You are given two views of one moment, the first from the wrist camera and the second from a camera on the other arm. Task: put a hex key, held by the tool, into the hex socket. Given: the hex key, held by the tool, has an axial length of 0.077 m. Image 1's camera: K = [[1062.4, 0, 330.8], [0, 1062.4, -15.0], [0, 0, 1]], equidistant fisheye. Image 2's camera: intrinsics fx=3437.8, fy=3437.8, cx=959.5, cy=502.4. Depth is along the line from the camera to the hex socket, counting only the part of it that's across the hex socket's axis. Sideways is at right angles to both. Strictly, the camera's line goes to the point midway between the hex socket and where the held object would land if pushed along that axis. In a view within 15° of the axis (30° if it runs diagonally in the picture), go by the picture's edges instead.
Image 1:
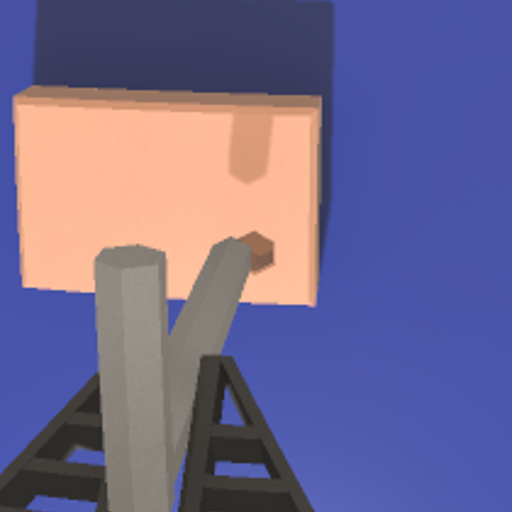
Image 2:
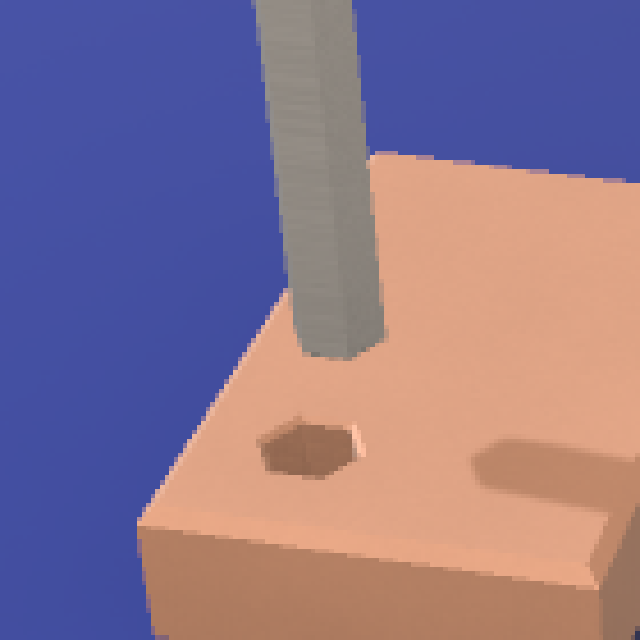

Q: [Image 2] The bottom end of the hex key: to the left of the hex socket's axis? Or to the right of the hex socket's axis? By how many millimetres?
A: 3 mm right
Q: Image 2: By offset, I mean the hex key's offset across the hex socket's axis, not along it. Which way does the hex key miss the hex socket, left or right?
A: right
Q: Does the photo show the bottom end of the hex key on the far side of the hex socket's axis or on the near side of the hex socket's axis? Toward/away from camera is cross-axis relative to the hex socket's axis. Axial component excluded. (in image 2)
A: far side
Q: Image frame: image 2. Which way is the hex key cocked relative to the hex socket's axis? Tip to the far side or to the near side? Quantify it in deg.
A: 0 degrees
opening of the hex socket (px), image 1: (254, 252)
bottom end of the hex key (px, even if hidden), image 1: (232, 256)
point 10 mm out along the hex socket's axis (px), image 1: (247, 271)
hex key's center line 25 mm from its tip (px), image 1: (209, 311)
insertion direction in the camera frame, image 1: [0.05, -0.08, 1.00]
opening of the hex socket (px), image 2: (311, 446)
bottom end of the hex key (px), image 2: (340, 337)
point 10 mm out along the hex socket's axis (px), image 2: (298, 341)
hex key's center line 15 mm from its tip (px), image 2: (322, 172)
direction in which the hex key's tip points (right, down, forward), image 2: [-0.02, 0.80, 0.61]
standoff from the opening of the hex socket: 9 mm
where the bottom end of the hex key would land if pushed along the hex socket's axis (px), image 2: (350, 430)
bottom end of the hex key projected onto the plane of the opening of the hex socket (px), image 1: (238, 239)
